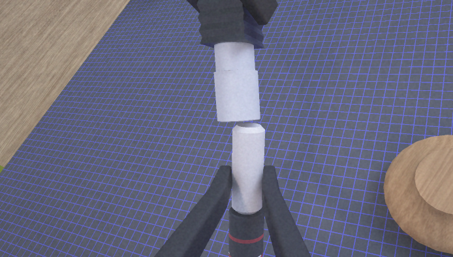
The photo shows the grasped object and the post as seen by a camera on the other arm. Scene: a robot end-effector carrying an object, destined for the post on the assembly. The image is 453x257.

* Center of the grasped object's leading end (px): (239, 120)
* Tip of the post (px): (248, 125)
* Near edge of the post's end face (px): (249, 127)
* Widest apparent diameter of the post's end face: 24 px
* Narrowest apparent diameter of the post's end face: 5 px
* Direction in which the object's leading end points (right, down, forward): [0.04, 0.98, 0.17]
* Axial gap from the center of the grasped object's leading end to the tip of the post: 2 mm
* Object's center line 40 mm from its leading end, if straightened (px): (240, 22)
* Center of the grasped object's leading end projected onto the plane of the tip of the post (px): (238, 123)
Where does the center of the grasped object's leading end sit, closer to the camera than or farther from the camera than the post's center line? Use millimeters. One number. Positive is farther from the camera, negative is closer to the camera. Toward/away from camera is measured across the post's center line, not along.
2
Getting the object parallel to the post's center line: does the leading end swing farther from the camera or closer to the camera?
Farther
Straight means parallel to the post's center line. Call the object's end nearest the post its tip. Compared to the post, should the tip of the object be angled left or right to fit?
Left.
